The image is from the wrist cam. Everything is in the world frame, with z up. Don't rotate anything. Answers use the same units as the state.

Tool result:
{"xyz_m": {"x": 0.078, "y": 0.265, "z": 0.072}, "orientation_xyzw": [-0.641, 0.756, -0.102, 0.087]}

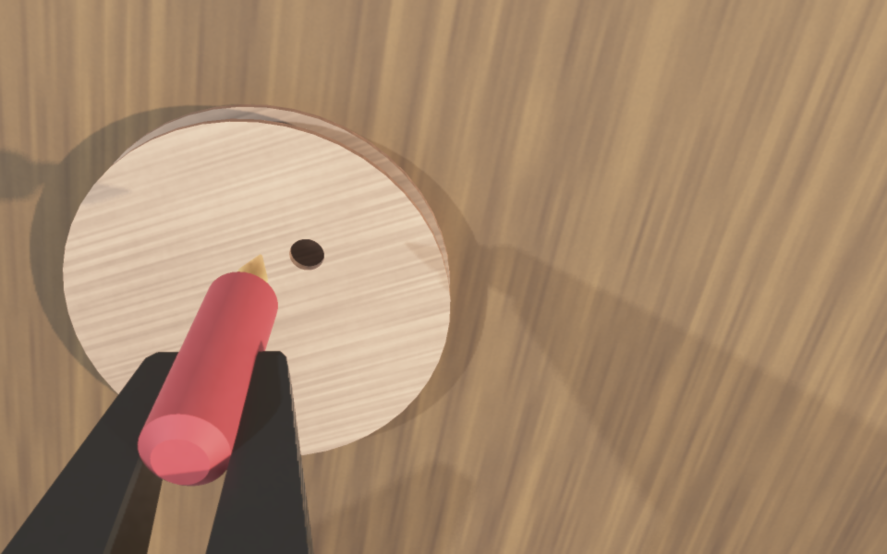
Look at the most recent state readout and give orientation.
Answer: [-0.641, 0.756, -0.102, 0.087]
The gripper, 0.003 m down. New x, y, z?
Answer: {"x": 0.078, "y": 0.265, "z": 0.069}
